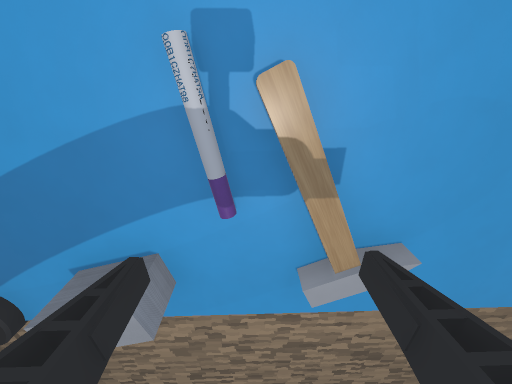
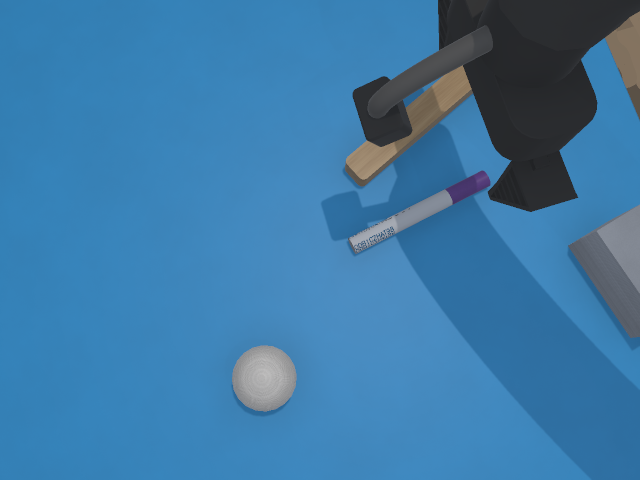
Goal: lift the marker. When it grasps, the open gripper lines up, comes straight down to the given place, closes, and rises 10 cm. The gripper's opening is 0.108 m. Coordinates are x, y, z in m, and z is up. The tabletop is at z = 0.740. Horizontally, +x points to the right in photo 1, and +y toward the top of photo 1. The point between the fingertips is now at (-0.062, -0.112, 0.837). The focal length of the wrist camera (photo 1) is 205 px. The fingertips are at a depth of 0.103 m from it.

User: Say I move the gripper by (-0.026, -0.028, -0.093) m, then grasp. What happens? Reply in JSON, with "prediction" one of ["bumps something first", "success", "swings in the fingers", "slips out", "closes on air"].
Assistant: {"prediction": "success"}
